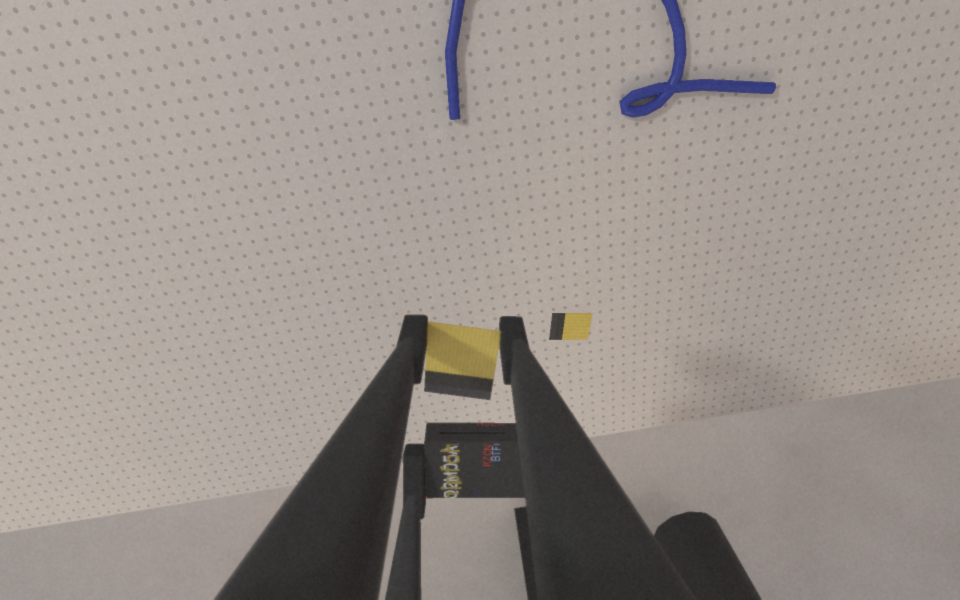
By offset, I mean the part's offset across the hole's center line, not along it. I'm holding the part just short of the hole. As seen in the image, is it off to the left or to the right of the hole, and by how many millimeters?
To the left, 5.9 mm

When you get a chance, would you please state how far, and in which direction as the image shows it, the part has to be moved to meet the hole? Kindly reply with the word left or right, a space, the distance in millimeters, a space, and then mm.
right 5.9 mm

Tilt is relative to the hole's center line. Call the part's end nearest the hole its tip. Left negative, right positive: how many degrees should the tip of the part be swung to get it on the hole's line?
4°

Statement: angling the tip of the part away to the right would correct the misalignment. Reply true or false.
true

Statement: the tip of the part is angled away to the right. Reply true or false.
false

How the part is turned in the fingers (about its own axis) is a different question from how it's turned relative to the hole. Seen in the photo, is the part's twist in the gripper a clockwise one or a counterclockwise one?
It's a clockwise twist.

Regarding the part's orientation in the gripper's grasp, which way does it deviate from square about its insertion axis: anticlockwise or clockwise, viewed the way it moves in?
Clockwise

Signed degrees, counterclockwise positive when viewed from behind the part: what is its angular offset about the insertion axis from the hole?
-5

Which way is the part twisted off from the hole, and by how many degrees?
Clockwise, 5°

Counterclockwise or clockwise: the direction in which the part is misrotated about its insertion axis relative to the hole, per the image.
clockwise

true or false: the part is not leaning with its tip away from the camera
false

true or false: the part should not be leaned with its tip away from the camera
true

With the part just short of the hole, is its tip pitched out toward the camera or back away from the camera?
Back away from the camera
